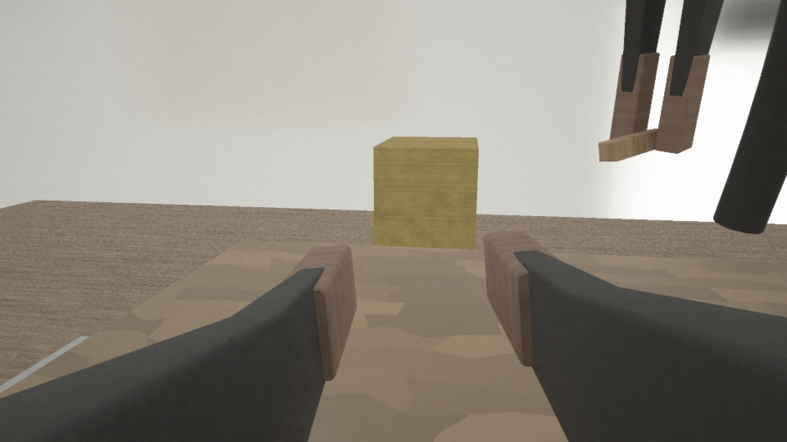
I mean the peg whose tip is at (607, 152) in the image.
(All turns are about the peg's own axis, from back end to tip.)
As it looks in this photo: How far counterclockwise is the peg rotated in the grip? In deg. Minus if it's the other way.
12.1
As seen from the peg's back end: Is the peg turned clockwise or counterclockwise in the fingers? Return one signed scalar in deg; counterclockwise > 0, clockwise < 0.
-12.1
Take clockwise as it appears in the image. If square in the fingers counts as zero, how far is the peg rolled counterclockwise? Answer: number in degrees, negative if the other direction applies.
12.1
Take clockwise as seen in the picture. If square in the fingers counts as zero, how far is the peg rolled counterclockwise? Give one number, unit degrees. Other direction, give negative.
12.1
